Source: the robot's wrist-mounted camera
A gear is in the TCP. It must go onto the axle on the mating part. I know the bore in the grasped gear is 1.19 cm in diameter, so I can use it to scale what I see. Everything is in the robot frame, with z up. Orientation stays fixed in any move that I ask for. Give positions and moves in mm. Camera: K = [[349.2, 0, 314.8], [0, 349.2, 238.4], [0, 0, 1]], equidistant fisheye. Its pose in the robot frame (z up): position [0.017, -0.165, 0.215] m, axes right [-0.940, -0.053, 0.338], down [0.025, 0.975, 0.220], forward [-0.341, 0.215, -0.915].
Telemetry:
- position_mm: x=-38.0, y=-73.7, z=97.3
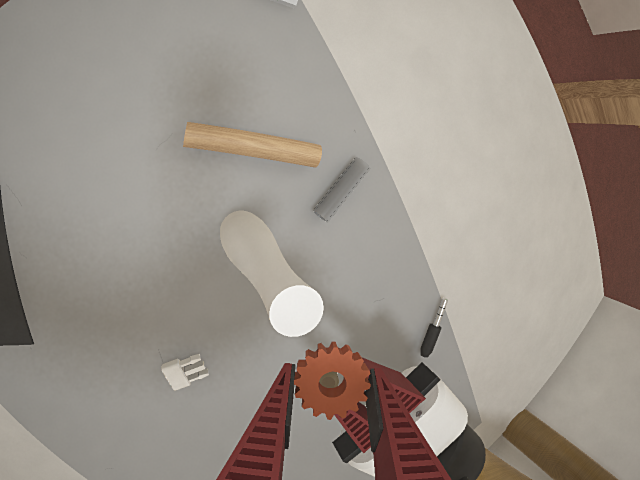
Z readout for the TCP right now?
97.3
